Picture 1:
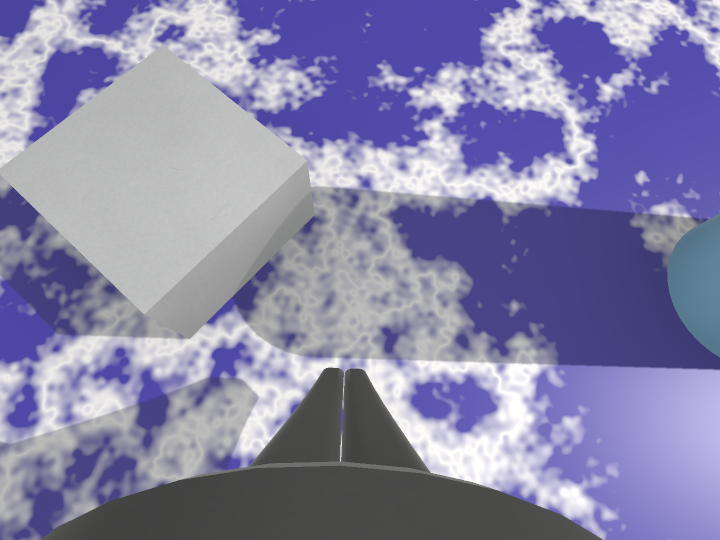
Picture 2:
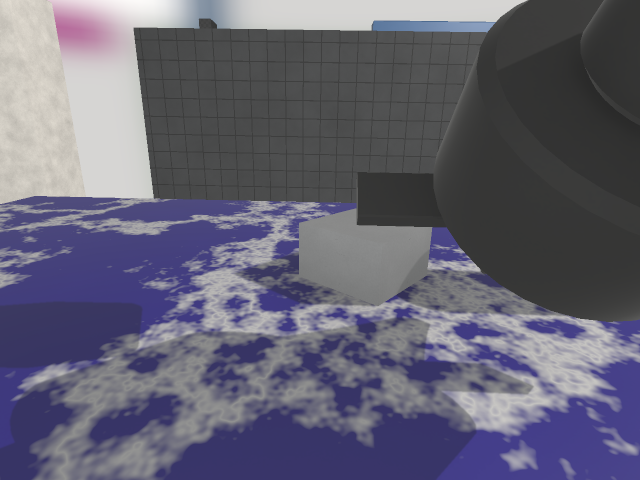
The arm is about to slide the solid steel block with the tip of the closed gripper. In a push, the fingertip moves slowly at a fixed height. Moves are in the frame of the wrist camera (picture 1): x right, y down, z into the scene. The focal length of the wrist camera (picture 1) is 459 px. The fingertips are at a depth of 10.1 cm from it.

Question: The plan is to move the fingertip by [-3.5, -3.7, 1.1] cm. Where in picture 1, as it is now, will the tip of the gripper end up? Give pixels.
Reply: [200, 216]

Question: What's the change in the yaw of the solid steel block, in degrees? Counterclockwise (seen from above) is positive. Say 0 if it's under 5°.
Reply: 0
